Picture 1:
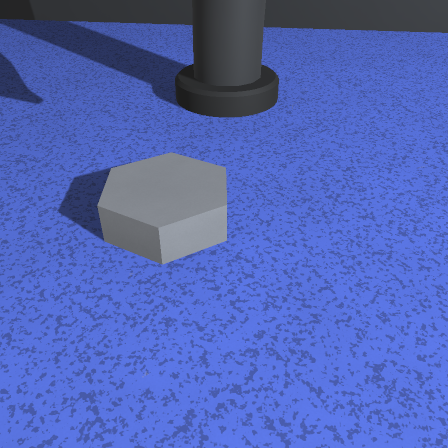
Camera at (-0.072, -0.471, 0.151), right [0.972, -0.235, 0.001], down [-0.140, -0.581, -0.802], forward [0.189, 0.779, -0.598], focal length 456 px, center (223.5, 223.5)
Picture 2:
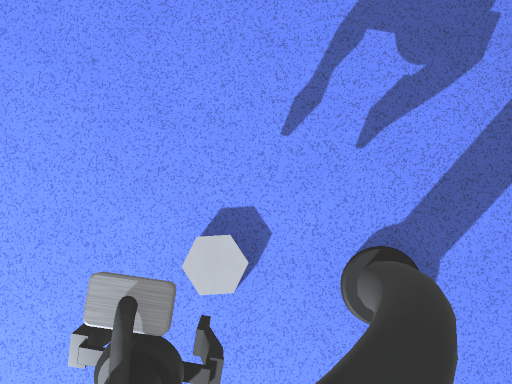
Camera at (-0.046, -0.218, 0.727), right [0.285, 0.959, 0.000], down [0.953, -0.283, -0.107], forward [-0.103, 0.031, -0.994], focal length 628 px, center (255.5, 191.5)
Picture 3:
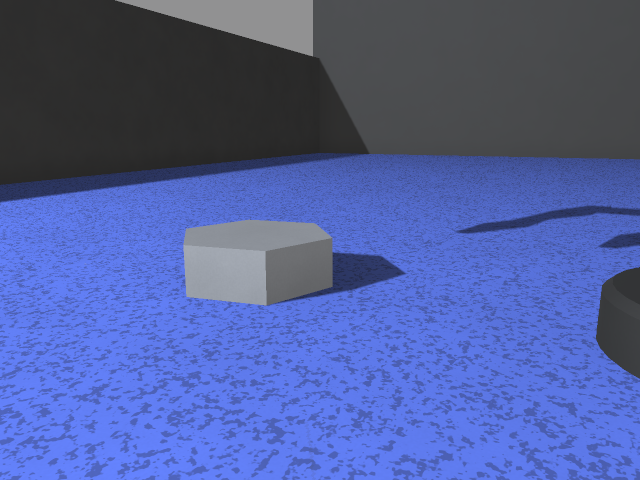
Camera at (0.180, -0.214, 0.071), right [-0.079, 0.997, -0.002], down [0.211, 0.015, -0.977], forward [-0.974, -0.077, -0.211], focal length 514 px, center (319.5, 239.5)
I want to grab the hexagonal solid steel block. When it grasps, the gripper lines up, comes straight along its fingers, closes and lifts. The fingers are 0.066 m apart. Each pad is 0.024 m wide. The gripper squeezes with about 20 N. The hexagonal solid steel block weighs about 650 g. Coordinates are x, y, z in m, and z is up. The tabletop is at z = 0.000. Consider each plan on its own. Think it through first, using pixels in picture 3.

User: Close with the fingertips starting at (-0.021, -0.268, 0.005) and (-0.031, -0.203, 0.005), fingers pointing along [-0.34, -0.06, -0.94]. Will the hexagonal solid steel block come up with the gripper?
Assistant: Open fingertips: (228, 289) and (384, 285)
Their height above the table: 0.005 m
Way in: a finger hits the hexagonal solid steel block at (225, 249).
Answer: No

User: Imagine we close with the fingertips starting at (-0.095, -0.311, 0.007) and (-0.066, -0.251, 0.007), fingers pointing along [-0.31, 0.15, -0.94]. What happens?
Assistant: Open fingertips: (187, 245) and (284, 260)
Their height above the table: 0.007 m
Way in: a finger hits the hexagonal solid steel block at (274, 238).
Answer: A finger hits the hexagonal solid steel block on the way in.
